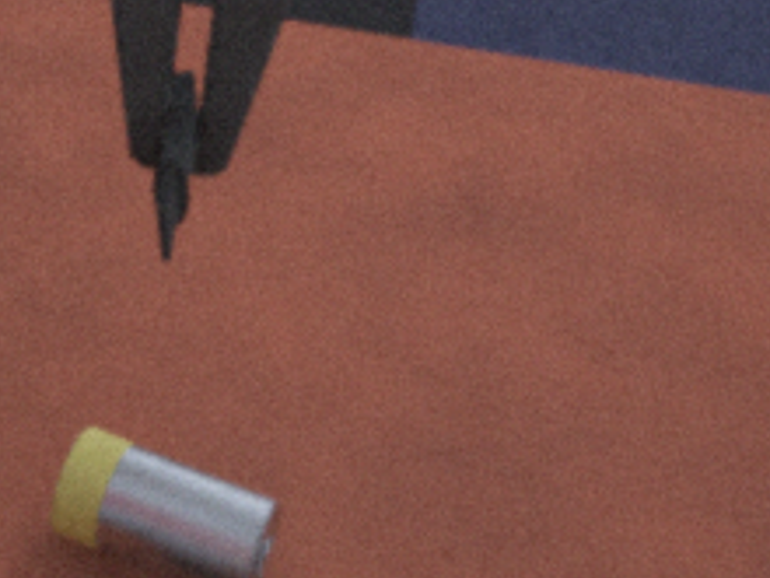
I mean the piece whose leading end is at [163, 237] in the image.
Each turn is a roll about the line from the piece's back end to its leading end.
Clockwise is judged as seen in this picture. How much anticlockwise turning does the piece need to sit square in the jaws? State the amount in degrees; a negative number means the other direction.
-12
